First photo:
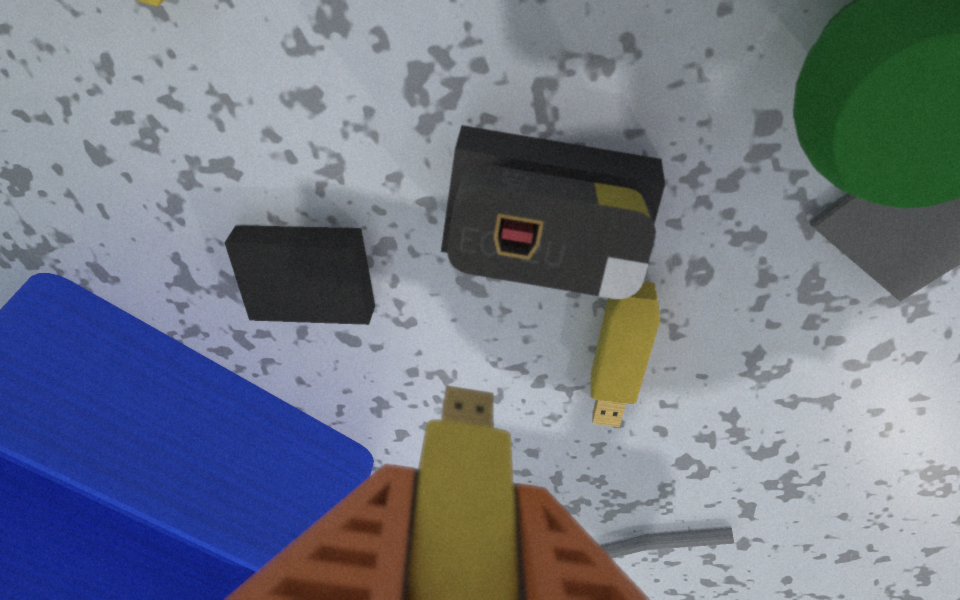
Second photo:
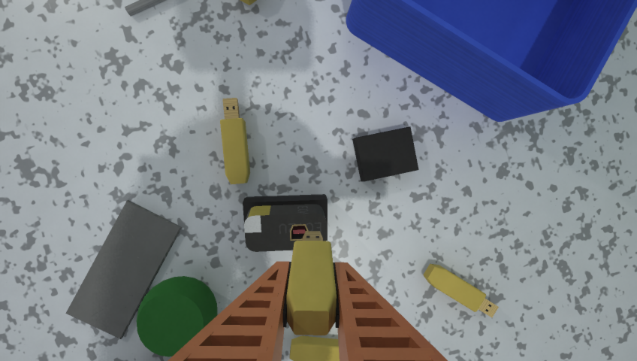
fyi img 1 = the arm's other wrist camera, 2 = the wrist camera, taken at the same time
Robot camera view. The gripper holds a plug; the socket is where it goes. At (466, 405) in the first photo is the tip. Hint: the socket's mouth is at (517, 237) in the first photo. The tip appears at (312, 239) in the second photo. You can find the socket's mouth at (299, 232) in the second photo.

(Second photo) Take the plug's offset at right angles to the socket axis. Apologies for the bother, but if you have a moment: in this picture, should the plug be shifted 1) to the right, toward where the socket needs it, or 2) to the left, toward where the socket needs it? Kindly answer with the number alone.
2
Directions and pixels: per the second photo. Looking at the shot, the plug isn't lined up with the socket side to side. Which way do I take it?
Left
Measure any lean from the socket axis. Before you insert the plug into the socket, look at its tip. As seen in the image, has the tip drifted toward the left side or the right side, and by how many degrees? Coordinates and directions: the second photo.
The right side, 4 degrees
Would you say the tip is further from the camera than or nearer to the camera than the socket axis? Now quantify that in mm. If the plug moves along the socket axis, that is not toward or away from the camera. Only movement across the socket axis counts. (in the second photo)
nearer, 15 mm
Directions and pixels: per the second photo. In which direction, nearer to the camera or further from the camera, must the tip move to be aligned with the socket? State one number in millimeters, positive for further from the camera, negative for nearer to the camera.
15
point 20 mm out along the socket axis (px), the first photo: (513, 275)
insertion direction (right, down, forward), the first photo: [0.08, -0.44, 0.90]
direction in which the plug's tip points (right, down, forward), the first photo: [0.01, -0.45, 0.89]
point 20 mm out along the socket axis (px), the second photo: (300, 249)
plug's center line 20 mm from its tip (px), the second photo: (312, 264)
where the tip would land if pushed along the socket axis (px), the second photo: (307, 204)
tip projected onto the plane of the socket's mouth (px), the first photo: (484, 298)
